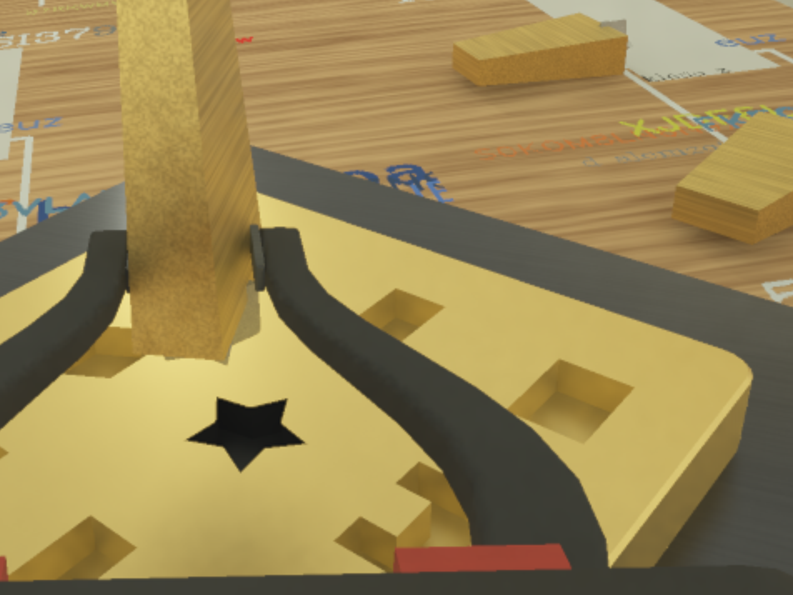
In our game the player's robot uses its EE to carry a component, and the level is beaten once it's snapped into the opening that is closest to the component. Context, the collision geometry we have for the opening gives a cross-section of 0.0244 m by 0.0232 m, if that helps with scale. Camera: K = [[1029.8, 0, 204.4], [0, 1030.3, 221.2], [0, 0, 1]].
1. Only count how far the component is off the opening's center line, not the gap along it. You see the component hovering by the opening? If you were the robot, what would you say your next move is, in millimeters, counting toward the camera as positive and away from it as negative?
-1.9 mm

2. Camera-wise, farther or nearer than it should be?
Nearer

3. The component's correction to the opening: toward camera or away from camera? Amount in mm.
Away from camera, 1.9 mm.

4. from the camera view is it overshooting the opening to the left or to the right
to the left

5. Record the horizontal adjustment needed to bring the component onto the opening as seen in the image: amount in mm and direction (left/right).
6.2 mm right

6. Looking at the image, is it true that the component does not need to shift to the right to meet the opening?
No
